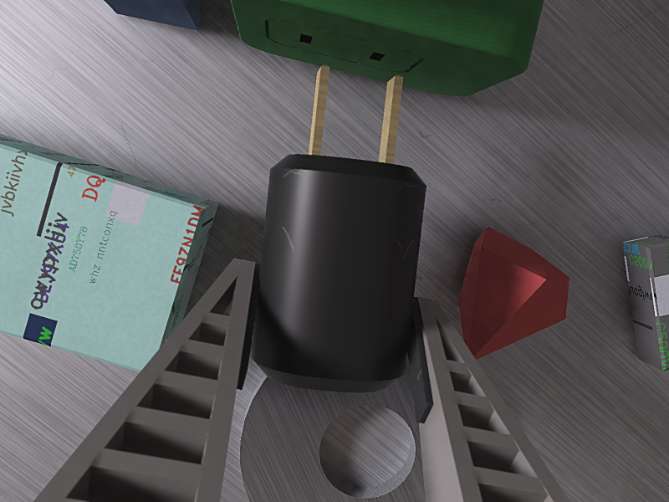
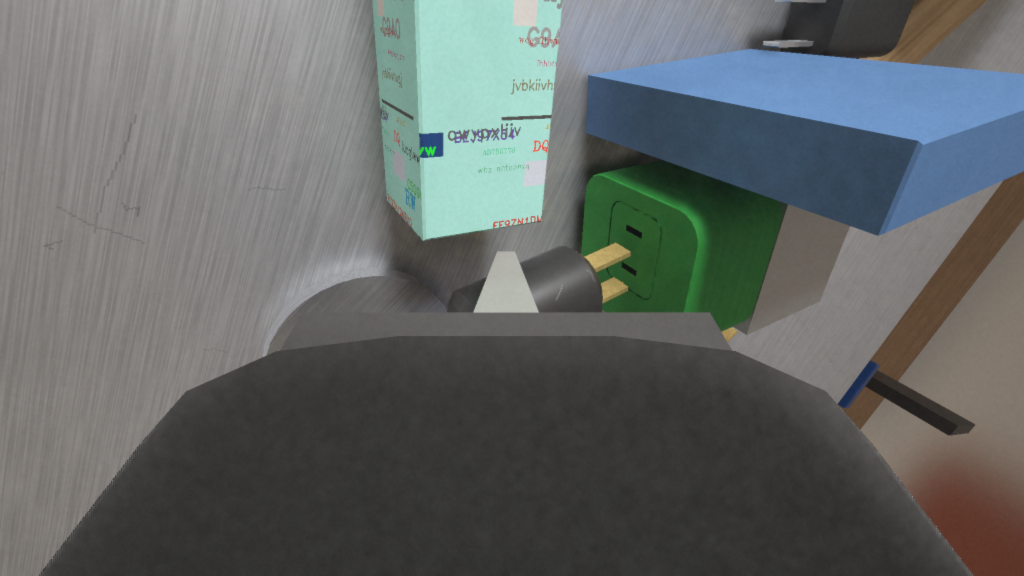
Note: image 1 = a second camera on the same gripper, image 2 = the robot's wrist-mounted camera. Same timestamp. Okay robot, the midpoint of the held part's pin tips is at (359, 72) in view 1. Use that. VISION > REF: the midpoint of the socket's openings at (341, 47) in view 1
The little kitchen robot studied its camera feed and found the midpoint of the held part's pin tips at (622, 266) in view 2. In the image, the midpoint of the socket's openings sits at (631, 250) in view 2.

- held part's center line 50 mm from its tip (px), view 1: (328, 356)
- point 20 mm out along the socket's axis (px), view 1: (316, 161)
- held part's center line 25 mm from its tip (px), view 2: (555, 299)
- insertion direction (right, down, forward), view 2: [0.88, -0.27, 0.39]
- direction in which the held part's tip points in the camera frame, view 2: [0.85, -0.38, 0.36]
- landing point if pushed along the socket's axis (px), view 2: (632, 263)
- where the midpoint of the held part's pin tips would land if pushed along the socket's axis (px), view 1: (364, 52)

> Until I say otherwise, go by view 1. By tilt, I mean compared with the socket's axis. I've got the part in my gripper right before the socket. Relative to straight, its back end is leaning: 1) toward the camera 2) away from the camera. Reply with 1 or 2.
1

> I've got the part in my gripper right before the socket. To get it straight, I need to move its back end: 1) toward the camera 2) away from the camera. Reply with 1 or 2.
2

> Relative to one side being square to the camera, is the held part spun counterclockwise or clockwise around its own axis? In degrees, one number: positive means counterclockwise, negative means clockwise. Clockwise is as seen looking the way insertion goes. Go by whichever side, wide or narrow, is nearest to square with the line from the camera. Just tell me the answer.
-8

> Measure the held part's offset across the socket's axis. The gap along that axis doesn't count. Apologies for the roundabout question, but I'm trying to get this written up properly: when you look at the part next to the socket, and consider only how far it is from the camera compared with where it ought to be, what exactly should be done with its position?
Move it farther from the camera

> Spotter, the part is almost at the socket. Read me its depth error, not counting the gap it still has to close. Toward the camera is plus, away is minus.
+0.8 mm

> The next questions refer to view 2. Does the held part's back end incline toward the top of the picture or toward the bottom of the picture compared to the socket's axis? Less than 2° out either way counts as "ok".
down
